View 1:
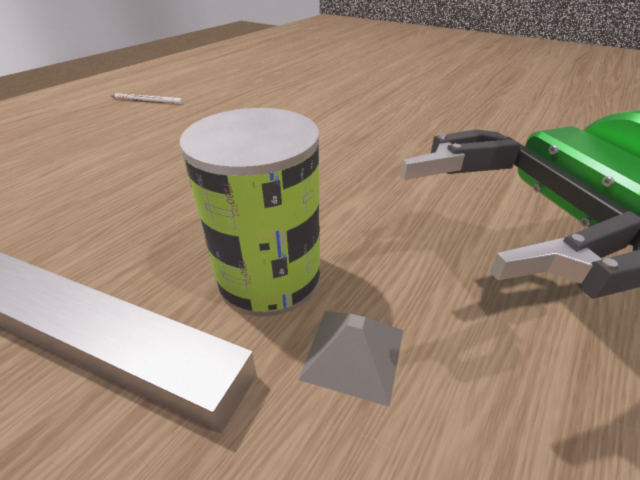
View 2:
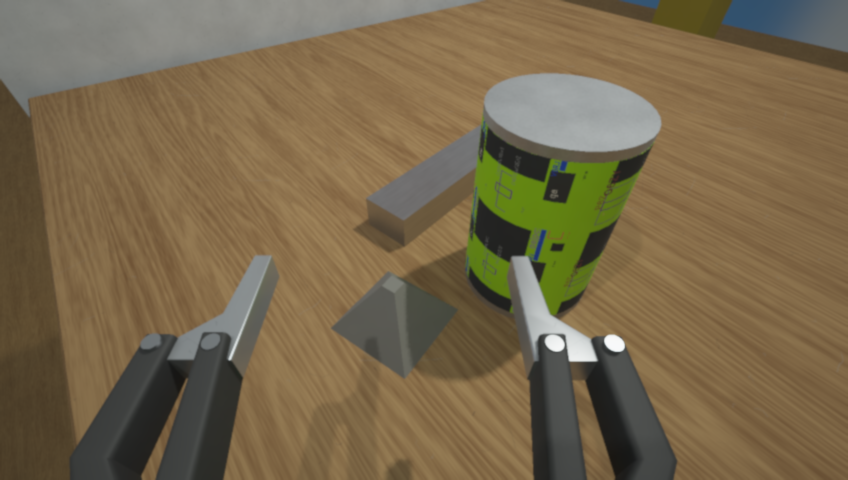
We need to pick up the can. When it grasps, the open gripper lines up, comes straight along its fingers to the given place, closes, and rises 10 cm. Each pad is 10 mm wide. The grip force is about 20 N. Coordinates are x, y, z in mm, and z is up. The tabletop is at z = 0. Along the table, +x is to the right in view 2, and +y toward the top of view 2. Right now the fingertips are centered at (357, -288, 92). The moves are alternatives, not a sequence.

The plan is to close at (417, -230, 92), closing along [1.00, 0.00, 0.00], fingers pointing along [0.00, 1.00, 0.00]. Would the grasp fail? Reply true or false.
true

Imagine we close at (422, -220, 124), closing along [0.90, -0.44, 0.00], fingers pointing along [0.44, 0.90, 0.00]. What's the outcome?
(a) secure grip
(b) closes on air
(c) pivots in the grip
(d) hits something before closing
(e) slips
b

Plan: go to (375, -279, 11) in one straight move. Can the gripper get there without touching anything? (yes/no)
no
